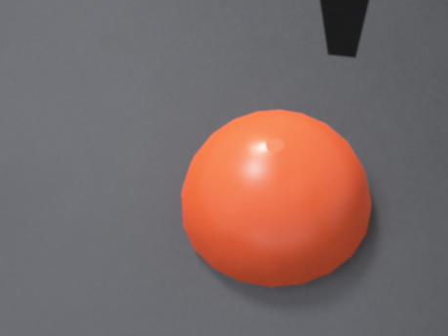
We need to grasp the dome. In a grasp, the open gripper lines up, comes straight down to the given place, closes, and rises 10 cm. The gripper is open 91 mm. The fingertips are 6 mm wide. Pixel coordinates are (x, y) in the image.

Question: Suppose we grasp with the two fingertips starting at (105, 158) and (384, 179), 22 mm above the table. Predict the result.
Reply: It slips out of the fingers as they lift.
